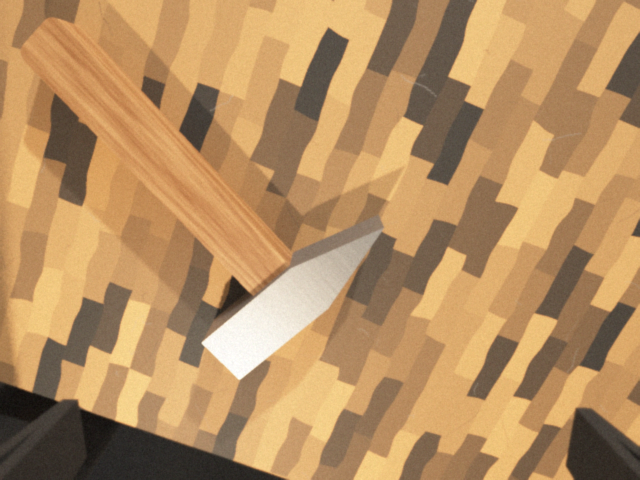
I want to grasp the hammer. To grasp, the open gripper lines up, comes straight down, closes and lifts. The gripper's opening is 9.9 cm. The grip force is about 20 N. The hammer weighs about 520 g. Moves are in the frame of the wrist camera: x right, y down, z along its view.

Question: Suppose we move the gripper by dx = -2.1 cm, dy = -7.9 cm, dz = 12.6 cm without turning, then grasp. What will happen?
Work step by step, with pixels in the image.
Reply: Open fingertips: (171, 154) and (382, 156)
Their height above the table: 1.5 cm
Way in: a finger hits the hammer at (160, 139).
Answer: A finger hits the hammer on the way in.
